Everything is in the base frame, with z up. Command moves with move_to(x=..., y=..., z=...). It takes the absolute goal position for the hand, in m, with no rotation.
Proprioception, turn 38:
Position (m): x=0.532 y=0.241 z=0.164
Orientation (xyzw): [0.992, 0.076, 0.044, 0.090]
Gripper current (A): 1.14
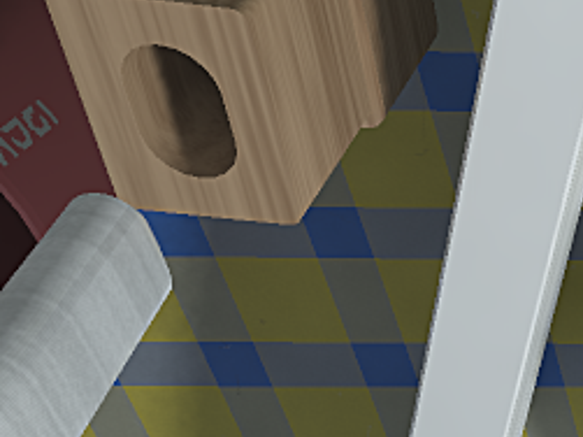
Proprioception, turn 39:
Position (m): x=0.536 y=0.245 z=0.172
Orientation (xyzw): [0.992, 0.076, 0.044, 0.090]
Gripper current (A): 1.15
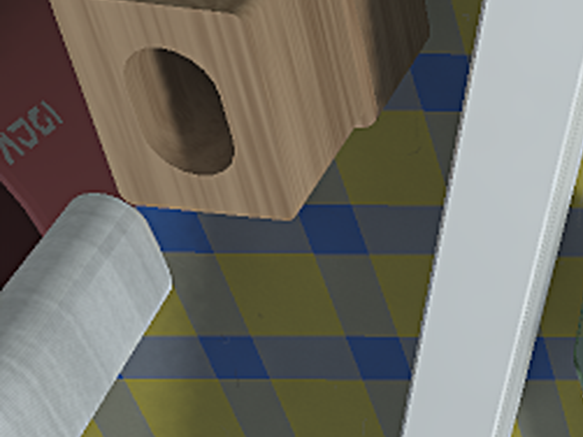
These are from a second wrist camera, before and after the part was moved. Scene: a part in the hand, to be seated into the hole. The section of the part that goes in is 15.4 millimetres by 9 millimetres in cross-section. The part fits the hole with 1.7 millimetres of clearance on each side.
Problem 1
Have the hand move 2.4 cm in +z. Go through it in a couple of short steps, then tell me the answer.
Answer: Now at x=0.536 y=0.245 z=0.172
Move by x=0.000 y=0.000 z=0.024
x: 0.536 + 0.000 = 0.536
y: 0.245 + 0.000 = 0.245
z: 0.172 + 0.024 = 0.196
So: move_to(x=0.536, y=0.245, z=0.196)
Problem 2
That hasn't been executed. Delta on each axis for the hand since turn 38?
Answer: x=0.004 y=0.004 z=0.008
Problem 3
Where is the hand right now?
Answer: x=0.536 y=0.245 z=0.172
